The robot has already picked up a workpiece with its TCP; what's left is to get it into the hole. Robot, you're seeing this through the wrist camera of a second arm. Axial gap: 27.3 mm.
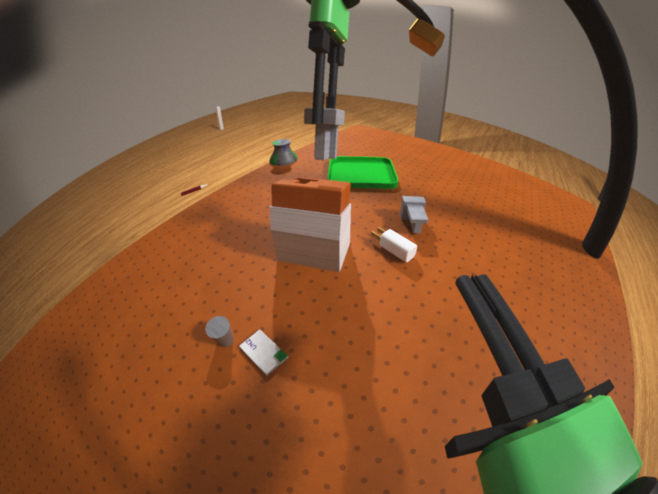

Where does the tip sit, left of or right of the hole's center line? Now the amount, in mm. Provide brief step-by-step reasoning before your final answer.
Tip at [322, 158], hole at [303, 181]
Gap along the axis ≈ 27.3 mm
Pushed straight in, it lands at [321, 183]
Its miss has a component of 17.9 px right
Scale that way ≈ 0.89 px/mm
Offset = 17.9 / 0.89 = 20.1 mm
=> Right, 20.1 mm
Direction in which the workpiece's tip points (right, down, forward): [-0.06, 0.89, 0.44]
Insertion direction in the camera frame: [-0.06, 0.90, 0.44]
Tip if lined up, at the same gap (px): [304, 157]
